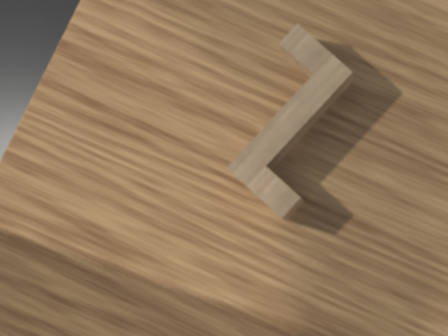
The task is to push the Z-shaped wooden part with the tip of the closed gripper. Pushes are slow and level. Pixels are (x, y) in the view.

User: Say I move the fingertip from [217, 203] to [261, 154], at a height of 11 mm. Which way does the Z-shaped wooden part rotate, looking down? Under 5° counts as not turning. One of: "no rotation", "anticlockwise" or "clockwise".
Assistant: no rotation
